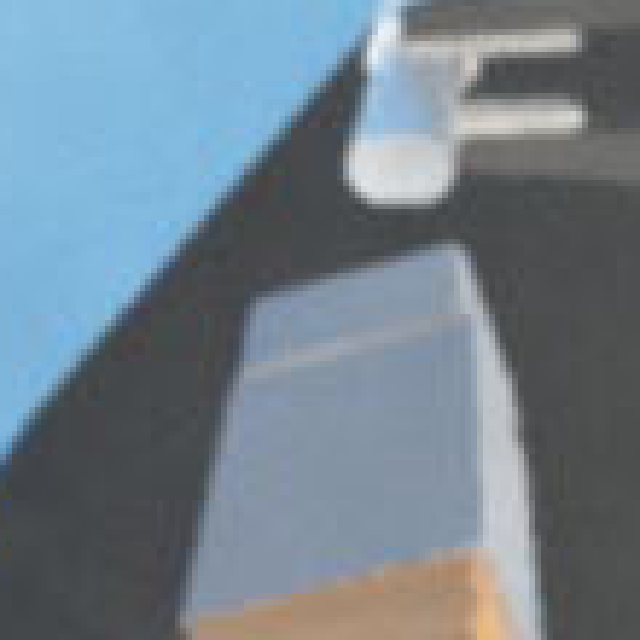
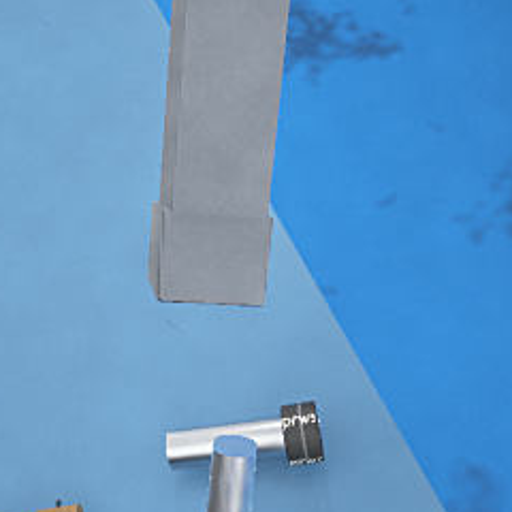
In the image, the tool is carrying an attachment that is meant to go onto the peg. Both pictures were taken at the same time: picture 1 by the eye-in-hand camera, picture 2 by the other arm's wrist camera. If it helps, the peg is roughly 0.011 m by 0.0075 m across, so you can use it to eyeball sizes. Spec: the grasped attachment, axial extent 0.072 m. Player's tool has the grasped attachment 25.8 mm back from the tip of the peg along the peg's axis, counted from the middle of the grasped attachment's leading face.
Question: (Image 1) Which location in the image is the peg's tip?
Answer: (400, 168)

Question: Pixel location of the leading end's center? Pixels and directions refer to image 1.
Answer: (382, 351)

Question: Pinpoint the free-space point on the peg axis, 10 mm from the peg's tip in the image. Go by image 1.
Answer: (392, 205)

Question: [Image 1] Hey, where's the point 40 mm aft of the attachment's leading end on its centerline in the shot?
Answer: (368, 606)

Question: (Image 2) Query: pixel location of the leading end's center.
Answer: (202, 291)

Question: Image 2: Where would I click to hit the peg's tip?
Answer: (235, 445)

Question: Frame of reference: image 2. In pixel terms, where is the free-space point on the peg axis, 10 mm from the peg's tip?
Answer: (240, 389)

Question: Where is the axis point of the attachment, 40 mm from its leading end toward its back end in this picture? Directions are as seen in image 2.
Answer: (223, 35)

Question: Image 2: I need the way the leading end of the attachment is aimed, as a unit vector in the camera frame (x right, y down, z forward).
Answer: [-0.08, 0.97, 0.23]

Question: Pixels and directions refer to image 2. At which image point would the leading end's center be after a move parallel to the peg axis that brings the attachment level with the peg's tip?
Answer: (188, 439)

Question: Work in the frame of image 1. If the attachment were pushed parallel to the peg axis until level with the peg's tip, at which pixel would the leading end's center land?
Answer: (402, 239)

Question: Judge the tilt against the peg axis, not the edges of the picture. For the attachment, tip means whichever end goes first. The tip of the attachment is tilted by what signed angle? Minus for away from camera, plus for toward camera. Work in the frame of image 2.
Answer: -3°

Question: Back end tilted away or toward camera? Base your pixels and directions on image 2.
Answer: toward

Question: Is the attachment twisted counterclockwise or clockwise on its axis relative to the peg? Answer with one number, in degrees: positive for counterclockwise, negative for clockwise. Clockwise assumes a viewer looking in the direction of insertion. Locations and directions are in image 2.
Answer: 16

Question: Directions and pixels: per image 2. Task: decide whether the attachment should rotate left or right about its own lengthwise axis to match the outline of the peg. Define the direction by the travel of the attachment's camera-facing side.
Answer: left

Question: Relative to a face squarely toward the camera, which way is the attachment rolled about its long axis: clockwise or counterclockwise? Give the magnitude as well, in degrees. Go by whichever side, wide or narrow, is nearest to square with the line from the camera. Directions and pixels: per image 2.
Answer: counterclockwise, 9°

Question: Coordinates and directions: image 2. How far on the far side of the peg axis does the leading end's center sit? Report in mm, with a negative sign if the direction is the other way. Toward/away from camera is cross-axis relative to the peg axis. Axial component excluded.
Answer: 1

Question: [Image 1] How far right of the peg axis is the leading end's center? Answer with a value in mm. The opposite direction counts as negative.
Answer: 2
